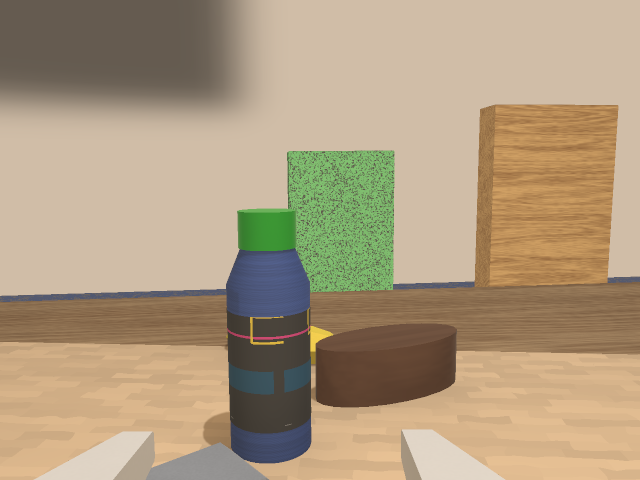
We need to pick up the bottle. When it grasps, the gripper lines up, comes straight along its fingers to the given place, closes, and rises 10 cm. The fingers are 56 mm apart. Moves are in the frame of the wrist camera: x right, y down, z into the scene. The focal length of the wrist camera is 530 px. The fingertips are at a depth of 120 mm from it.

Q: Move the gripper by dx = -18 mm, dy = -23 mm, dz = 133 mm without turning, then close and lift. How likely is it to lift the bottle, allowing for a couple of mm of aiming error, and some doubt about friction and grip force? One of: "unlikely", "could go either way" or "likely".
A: likely

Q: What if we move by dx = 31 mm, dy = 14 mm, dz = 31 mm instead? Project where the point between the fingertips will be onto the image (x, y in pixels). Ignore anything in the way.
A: [395, 451]

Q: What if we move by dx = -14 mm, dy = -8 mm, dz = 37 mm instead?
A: [241, 368]

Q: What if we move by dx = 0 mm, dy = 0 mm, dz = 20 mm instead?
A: [282, 415]

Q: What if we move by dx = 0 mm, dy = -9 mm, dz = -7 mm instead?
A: [275, 414]

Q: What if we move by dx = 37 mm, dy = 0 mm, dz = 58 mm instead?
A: [401, 377]

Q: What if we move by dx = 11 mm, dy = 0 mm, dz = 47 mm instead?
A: [325, 386]
